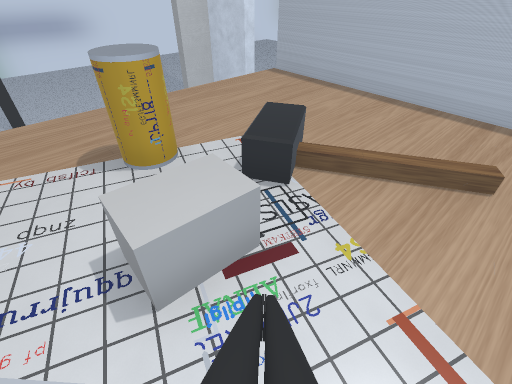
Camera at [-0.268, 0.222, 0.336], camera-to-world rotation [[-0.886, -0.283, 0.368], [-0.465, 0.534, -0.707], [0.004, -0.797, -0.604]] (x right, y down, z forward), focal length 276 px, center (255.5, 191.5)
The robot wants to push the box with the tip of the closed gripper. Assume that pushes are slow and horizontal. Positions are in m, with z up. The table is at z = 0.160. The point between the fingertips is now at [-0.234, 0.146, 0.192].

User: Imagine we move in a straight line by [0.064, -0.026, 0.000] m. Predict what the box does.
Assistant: It slides along with almost no turn.

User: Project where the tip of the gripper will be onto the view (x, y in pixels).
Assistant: [198, 236]

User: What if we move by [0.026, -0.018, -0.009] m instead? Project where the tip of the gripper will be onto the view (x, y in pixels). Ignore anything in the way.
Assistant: [240, 274]

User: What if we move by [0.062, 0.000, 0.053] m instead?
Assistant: [159, 199]

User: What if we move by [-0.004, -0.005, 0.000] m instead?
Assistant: [273, 303]

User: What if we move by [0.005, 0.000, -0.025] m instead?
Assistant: [256, 326]
